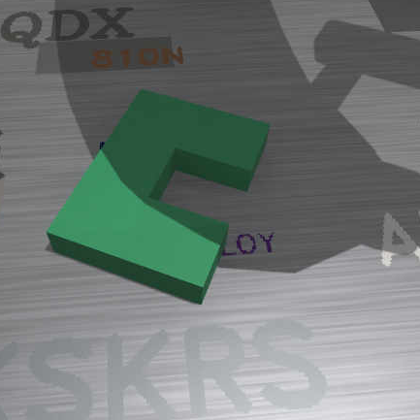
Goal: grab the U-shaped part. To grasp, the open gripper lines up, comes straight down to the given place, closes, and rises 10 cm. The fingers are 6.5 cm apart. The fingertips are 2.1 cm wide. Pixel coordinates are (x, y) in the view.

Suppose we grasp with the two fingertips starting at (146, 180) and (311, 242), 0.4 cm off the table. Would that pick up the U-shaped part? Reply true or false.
false
